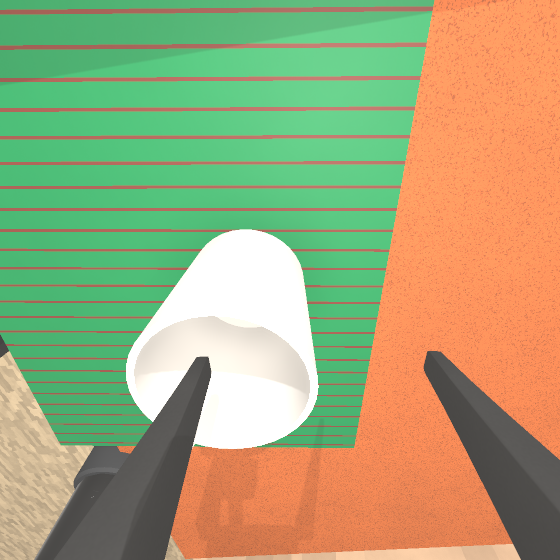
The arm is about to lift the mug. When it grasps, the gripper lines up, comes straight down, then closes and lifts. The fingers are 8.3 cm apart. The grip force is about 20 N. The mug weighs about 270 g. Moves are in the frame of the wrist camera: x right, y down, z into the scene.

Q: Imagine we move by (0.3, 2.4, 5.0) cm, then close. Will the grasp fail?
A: No.
